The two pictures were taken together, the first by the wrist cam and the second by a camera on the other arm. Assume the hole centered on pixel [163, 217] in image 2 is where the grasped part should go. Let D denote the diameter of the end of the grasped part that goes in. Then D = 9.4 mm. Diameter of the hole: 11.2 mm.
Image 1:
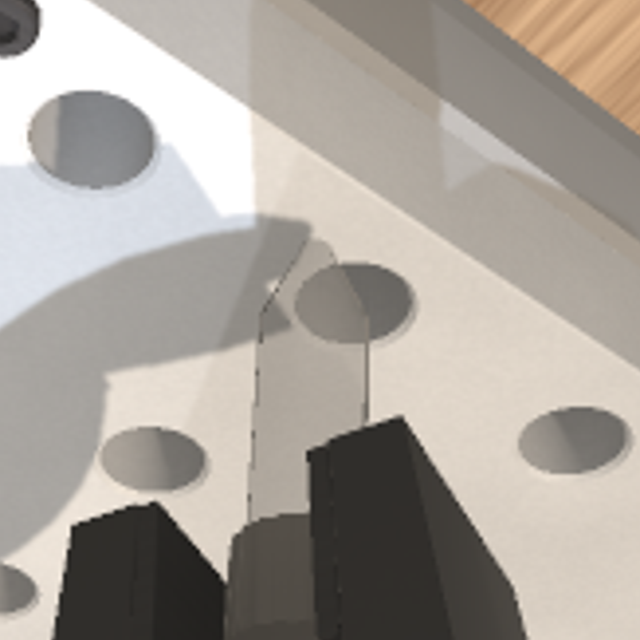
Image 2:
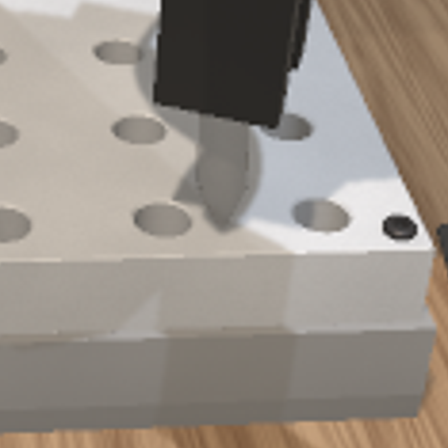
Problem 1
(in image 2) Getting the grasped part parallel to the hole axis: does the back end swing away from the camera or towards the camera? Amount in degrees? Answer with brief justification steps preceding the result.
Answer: If it were straight, the grasped part would be seen about 53° from end-on
It's seen about 60° from end-on
Its back end leans 60 - 53 = 7° away from the camera, so its tip points towards the camera
Final answer: towards, 7 degrees
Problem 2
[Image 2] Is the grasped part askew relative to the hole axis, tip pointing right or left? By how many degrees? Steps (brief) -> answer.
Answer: Tip at (220, 223)
20 mm back along its center line: (224, 130)
If it were straight, that would be at (230, 137)
The difference has a component of 7.0 px left
At about 5.44 px/mm, that's 7.0 / 5.44 = 1.3 mm
Its back end leans asin(1.3 / 20) = 4° that way, so its tip points right
Final answer: right, 4 degrees
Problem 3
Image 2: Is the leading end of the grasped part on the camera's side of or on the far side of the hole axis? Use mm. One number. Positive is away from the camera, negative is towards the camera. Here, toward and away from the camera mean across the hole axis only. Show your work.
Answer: Image 2: tip at (220, 223), hole at (163, 217)
Image 1: tip at (316, 246), hole at (353, 308)
Let g be the gap along the axis, d the offset away from image 2's camera, and s the offset to the right in image 2
s ≈ 11.1 mm
In image 2 it looks 0.1 mm out along the axis: 0.8 g + 0.6 d - 0.01 s = 0.1
In image 1 it looks -2.9 mm across the axis (right is positive): -0.86 d - 0.51 s = -2.9
Solving: g = 2.7 mm, d = -3.2 mm
Final answer: -3.2
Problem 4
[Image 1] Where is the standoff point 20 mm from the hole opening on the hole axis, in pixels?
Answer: (364, 477)
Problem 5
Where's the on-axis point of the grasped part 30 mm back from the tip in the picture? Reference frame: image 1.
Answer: (306, 548)
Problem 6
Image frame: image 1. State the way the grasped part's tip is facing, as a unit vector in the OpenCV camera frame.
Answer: [0.07, -0.75, 0.66]
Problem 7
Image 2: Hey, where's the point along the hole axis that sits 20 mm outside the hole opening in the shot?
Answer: (170, 133)
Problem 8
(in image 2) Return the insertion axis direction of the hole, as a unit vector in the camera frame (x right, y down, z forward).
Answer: [-0.02, 0.85, 0.53]
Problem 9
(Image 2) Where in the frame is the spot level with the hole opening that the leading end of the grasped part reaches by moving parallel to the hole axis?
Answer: (219, 234)
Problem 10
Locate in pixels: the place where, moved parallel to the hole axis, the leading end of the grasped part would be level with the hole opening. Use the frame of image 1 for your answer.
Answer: (315, 225)
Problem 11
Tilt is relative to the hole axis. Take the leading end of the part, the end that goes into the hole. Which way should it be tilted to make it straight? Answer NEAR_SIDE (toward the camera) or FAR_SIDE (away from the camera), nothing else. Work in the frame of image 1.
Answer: FAR_SIDE
